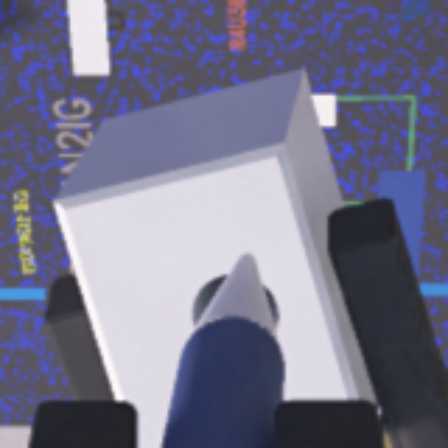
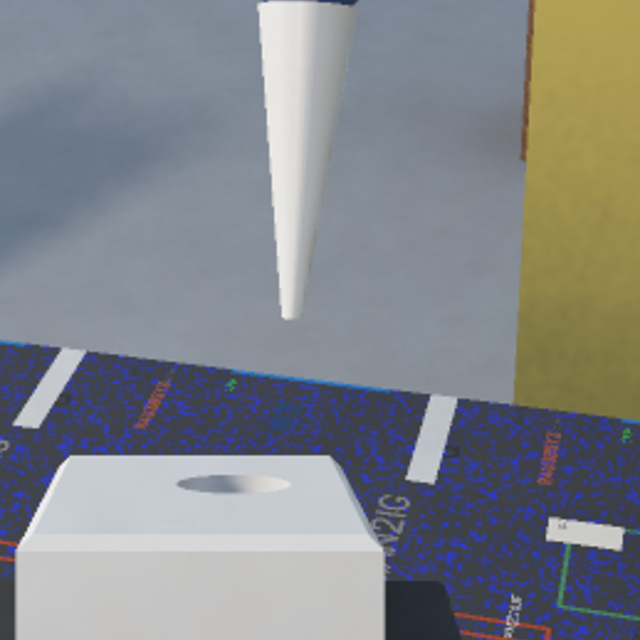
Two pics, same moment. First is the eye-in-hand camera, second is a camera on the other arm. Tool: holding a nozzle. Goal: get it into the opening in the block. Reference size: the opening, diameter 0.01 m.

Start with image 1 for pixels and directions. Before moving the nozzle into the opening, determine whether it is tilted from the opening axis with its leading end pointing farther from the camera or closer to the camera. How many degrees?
Farther, 2 degrees

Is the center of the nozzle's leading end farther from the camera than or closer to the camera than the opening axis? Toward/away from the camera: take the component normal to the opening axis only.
Closer

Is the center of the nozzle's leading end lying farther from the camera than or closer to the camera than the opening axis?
Closer

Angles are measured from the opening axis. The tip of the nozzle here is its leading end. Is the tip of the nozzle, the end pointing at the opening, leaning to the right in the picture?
No

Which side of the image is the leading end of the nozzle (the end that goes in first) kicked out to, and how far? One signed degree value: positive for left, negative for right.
2°
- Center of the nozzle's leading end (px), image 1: [247, 261]
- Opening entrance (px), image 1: [235, 315]
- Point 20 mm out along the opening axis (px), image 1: [216, 385]
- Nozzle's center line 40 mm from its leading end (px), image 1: [226, 410]
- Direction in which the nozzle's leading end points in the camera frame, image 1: [0.06, -0.20, 0.98]
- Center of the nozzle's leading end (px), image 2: [291, 318]
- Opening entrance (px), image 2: [233, 483]
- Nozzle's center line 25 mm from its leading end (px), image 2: [305, 52]
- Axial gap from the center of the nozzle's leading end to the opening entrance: 13.8 mm
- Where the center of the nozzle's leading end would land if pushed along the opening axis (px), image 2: [291, 465]
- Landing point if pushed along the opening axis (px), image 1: [258, 219]
